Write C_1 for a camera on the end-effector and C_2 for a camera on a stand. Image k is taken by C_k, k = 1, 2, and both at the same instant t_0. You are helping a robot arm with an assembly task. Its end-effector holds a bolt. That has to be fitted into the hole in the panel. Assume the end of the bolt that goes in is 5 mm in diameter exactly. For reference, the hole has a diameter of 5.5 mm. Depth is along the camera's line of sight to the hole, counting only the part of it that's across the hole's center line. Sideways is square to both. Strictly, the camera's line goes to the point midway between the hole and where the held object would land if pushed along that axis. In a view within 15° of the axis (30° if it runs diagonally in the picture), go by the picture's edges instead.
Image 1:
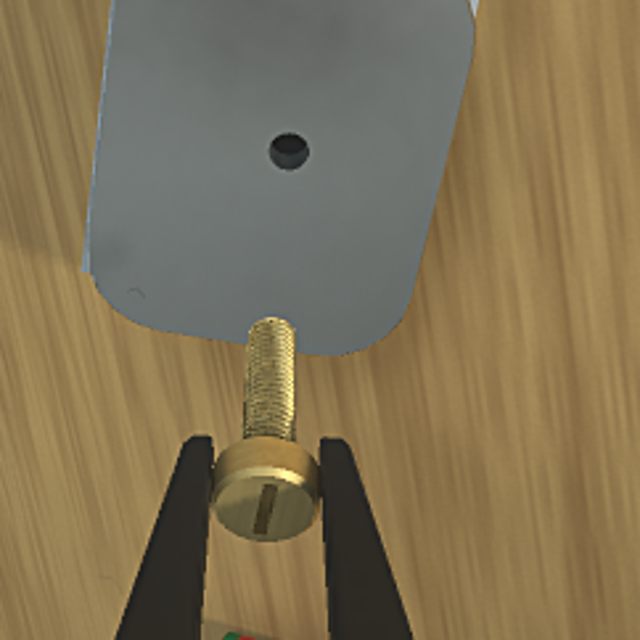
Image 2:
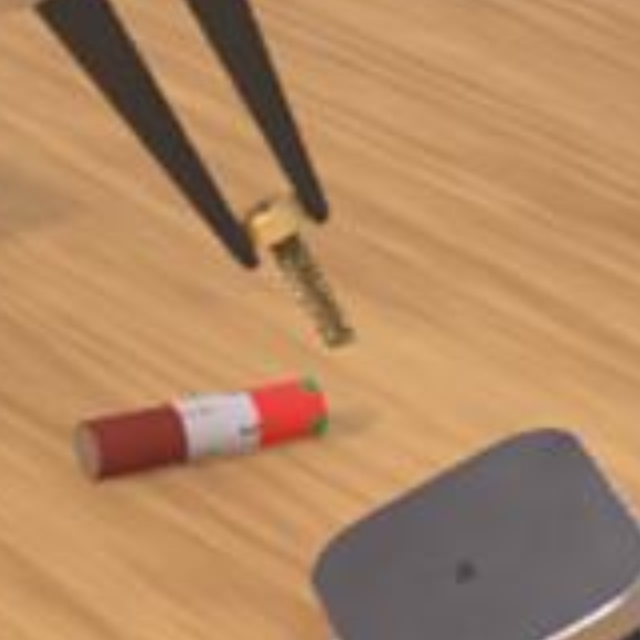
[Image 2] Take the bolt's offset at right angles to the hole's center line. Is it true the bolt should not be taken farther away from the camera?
Yes
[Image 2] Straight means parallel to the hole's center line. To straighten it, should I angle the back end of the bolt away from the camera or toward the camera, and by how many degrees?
Toward the camera, 9 degrees
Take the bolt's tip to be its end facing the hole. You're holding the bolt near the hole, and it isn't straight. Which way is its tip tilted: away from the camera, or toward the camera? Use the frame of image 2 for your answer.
toward
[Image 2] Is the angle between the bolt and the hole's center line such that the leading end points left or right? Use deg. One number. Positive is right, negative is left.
1
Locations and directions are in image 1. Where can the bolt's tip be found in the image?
(272, 334)
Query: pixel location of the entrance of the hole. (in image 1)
(288, 151)
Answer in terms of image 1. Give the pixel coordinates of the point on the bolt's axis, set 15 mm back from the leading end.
(267, 444)
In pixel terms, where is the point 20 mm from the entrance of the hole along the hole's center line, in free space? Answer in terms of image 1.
(288, 216)
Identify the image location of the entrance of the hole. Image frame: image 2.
(464, 572)
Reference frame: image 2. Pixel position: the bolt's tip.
(343, 344)
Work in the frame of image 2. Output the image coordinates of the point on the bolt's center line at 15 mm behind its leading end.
(290, 253)
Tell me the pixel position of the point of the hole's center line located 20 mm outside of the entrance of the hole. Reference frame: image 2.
(405, 465)
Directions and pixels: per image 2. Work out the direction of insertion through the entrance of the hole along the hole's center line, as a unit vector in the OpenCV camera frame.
[0.37, 0.70, 0.61]
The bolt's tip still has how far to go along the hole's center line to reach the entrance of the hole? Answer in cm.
3.90 cm
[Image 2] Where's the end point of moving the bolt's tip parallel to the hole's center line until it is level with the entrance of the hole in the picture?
(461, 557)
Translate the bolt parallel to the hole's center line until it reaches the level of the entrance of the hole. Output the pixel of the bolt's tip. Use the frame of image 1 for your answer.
(277, 180)
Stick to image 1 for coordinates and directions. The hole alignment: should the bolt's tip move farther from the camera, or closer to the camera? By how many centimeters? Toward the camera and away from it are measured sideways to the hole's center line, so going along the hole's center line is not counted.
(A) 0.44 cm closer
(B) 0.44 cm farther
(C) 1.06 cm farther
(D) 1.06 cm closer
A
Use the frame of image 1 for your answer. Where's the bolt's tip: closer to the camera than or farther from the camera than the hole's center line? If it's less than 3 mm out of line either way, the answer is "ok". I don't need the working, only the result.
Farther
